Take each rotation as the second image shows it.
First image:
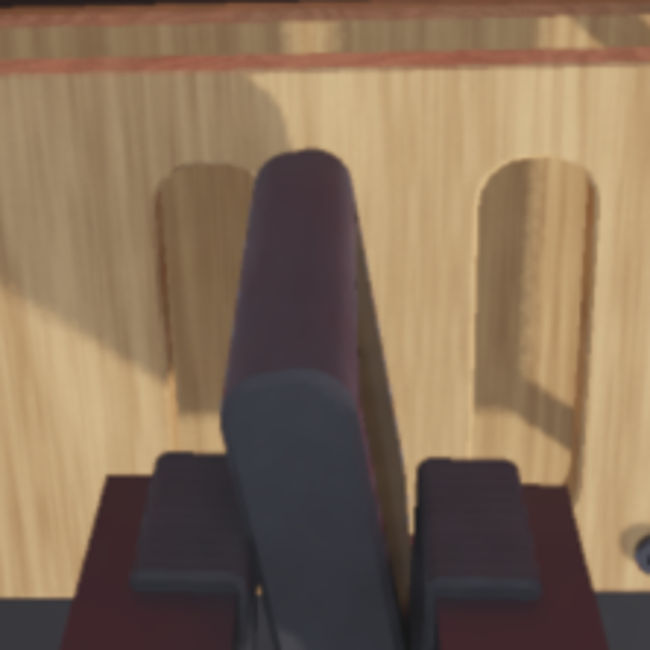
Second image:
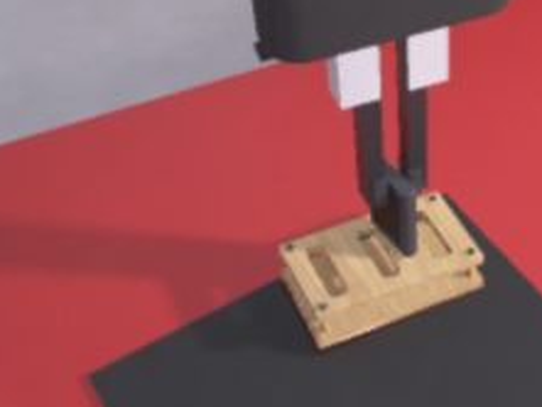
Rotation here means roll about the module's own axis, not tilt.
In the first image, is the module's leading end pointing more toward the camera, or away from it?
away
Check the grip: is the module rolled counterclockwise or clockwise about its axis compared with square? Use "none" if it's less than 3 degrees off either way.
counterclockwise
